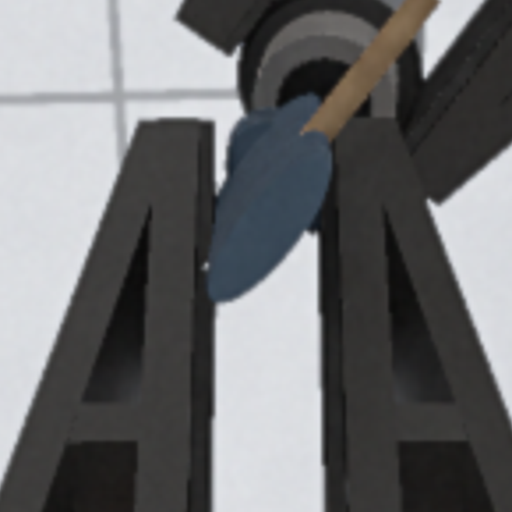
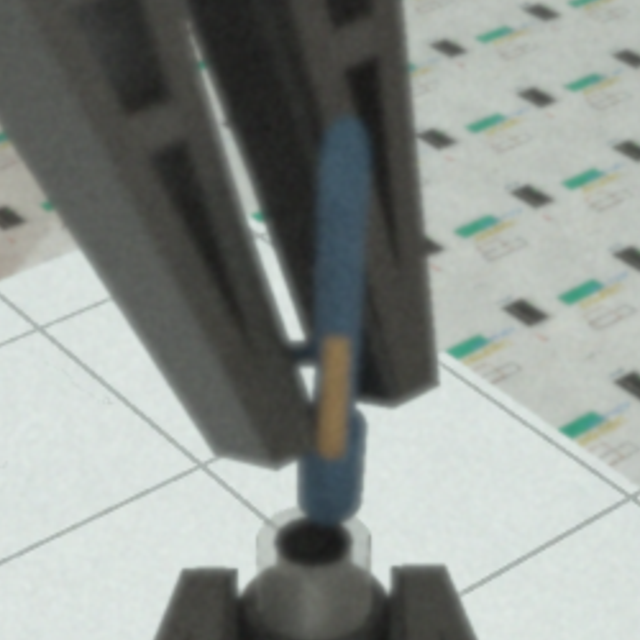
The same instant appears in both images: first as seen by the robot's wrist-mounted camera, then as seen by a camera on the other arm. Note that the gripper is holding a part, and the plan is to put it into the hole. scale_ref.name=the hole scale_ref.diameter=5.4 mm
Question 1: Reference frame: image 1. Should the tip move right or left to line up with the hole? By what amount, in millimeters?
3 mm right
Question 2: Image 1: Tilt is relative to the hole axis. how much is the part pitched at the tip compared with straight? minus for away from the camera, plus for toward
-9.6°
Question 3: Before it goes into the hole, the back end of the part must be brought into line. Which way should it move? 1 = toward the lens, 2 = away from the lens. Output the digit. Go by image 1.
2
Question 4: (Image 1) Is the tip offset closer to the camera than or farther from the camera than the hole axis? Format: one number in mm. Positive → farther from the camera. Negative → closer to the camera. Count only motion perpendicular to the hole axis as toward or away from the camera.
3
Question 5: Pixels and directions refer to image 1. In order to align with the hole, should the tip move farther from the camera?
no
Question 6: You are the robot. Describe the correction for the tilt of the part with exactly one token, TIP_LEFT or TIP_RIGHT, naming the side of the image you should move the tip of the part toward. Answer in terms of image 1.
TIP_RIGHT
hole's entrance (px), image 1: (324, 105)
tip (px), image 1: (268, 148)
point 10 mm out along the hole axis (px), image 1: (315, 153)
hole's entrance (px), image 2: (313, 541)
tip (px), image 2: (329, 500)
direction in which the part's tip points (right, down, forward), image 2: [-0.03, 0.59, 0.81]
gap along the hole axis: 1 mm
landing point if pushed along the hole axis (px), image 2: (329, 506)
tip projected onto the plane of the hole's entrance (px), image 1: (268, 145)
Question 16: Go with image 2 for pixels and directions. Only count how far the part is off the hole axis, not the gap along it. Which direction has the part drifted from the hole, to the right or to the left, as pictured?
It has drifted to the right.
